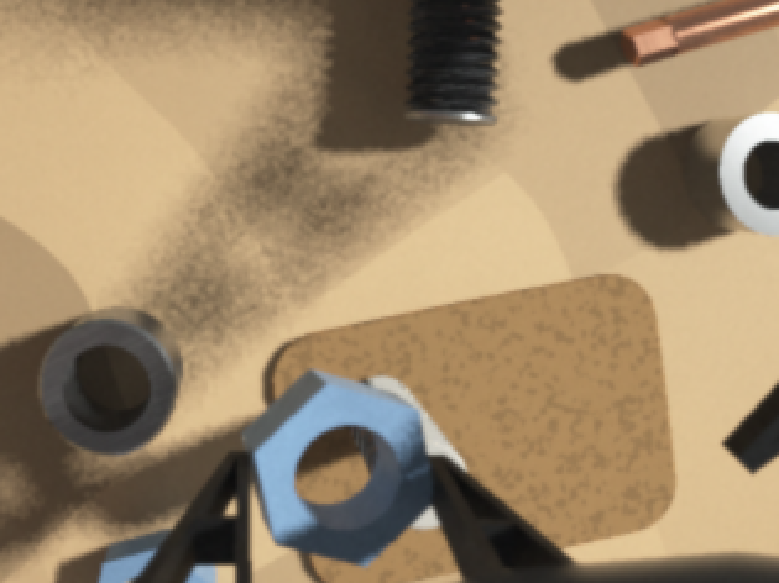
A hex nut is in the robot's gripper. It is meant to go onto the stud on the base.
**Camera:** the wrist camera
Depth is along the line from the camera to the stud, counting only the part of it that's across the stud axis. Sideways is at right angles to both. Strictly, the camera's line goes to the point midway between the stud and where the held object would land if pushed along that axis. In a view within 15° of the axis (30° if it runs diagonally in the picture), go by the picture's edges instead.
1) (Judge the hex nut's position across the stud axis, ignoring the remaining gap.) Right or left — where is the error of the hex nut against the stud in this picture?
Left
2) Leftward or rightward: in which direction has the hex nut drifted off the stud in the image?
Leftward
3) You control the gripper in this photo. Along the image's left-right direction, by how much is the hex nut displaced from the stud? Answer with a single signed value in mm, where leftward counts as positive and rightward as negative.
+12.4 mm
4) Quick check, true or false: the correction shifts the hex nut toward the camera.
False
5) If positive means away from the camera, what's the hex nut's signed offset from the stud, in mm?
-12.9 mm
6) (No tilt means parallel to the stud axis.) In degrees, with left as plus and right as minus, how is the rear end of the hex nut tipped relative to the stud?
-7°
